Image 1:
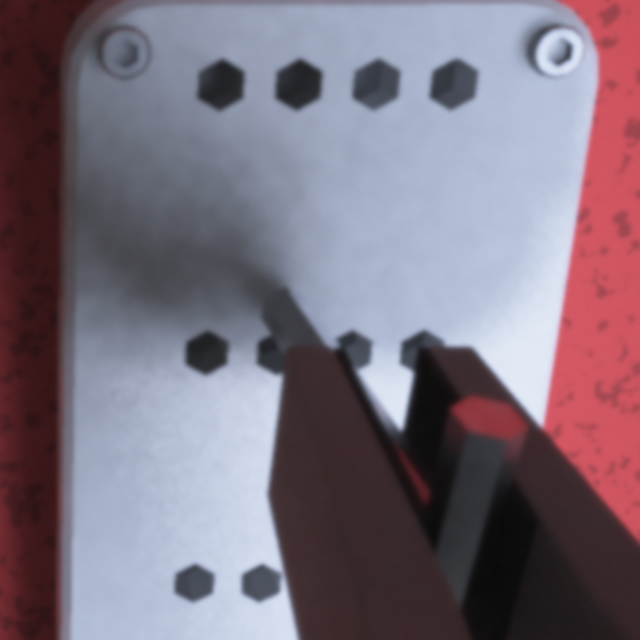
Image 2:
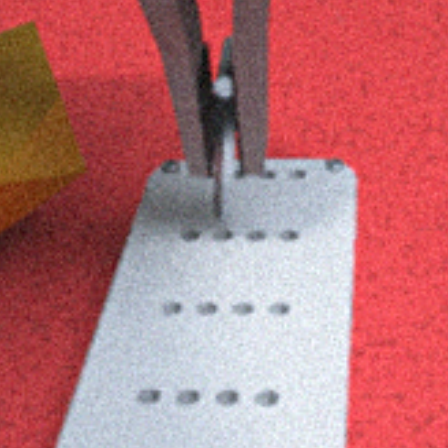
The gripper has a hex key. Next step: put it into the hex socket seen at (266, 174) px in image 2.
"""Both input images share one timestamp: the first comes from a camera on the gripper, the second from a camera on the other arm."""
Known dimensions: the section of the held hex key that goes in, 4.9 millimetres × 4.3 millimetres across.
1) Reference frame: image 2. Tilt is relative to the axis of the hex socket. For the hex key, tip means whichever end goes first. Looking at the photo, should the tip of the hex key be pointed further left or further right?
It should be pointed further right.
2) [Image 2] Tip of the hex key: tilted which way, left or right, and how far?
6° to the left
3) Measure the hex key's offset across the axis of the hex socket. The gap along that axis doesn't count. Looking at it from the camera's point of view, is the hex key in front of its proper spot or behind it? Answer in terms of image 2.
front
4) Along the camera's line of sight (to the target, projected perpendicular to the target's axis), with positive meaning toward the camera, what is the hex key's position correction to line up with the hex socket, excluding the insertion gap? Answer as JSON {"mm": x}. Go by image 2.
{"mm": -21}
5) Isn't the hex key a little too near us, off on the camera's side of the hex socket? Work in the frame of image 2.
Yes
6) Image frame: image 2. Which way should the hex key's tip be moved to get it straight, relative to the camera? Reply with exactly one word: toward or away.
toward
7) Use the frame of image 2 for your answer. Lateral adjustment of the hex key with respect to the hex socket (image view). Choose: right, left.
Right
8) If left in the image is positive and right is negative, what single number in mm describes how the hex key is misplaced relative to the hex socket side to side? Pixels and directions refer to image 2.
+11 mm
